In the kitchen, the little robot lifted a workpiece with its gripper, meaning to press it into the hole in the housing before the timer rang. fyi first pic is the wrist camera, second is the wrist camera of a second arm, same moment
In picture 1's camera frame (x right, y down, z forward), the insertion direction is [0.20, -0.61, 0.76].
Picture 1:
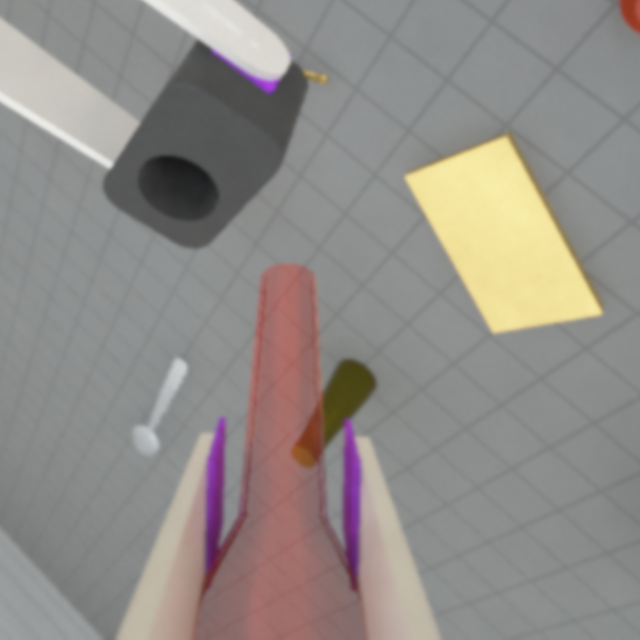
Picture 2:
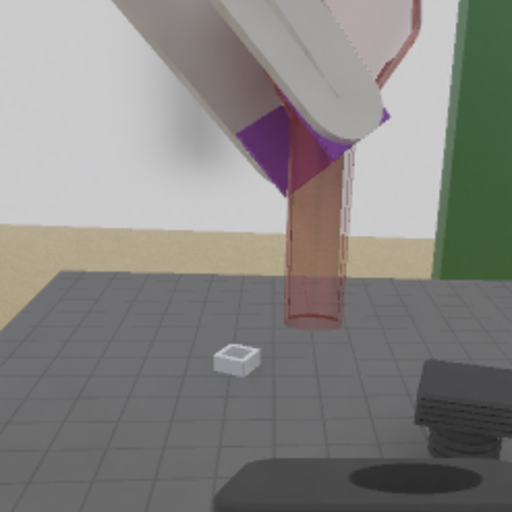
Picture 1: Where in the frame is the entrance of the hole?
x=177, y=189

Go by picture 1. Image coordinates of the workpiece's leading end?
x=288, y=279

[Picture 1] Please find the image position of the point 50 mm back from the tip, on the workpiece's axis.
x=281, y=588

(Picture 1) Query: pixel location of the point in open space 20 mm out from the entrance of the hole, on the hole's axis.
x=144, y=252

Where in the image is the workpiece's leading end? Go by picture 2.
x=312, y=324

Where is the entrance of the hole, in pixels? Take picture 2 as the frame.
x=415, y=477

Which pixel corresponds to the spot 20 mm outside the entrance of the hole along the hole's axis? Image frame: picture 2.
x=416, y=336

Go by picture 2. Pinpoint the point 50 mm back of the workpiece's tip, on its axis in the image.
x=325, y=80

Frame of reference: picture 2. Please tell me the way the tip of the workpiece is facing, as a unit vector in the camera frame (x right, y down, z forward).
[-0.02, 0.96, -0.27]

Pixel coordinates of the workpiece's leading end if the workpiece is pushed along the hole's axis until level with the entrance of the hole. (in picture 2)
x=311, y=445

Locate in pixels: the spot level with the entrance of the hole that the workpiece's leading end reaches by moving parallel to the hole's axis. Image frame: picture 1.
x=308, y=205

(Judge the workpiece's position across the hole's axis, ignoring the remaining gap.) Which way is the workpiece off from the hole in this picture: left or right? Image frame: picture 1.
right

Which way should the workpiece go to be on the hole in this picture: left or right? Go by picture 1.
left

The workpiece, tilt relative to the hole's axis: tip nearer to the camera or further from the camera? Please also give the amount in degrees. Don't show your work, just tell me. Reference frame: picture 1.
nearer, 5°

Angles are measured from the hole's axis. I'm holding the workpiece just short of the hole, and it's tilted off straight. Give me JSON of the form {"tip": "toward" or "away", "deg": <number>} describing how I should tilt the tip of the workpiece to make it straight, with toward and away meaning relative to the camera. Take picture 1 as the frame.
{"tip": "away", "deg": 5}

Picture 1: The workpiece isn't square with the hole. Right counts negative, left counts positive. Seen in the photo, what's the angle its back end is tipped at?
-13°

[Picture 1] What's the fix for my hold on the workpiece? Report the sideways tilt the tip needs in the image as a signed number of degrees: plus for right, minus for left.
13°

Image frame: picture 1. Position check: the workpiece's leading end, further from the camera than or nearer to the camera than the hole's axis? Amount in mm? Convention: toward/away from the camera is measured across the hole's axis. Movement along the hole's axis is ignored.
nearer, 10.3 mm

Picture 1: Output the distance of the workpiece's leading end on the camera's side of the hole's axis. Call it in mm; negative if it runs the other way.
10.3

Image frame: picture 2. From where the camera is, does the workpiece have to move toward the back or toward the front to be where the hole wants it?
front

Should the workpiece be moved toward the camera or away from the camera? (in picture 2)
toward the camera

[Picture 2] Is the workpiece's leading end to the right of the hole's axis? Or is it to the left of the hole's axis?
left

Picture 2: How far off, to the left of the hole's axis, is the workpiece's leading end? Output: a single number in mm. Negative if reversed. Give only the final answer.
16.4
